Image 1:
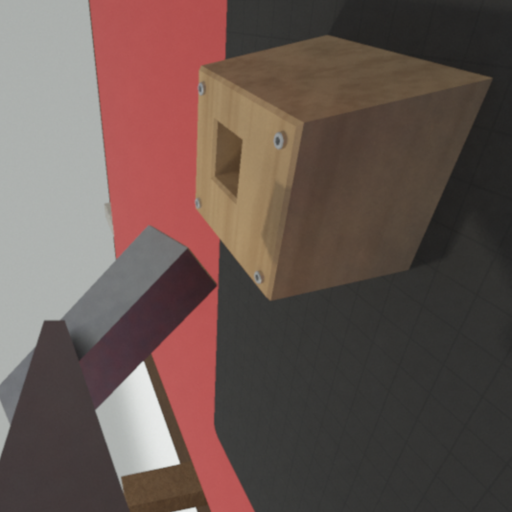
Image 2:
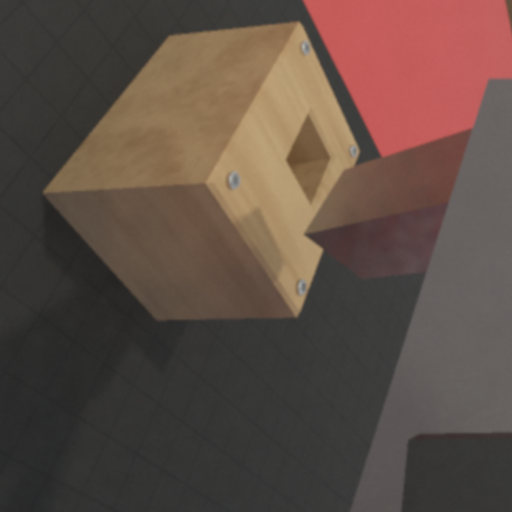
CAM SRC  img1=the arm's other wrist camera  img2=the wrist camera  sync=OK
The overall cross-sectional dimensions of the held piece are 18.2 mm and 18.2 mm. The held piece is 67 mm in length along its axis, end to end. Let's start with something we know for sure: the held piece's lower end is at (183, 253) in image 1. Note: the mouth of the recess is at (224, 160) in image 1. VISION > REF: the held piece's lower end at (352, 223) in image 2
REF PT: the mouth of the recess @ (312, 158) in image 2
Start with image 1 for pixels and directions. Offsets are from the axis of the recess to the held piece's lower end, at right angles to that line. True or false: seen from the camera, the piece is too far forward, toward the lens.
True
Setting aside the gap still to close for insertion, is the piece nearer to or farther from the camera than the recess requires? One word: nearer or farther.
nearer
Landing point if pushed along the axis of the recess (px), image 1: (269, 234)
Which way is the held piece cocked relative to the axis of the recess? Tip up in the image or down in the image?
Up
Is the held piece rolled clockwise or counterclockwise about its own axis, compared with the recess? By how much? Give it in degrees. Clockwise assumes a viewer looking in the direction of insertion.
1° counterclockwise
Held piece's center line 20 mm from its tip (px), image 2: (400, 213)
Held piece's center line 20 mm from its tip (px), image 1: (134, 305)
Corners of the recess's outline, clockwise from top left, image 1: (214, 121), (240, 141), (235, 200), (211, 176)
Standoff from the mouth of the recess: 2.45 cm
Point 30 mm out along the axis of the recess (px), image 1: (133, 182)
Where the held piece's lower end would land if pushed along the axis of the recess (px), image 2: (257, 228)
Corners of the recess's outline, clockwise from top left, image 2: (311, 111), (333, 157), (313, 206), (288, 159)
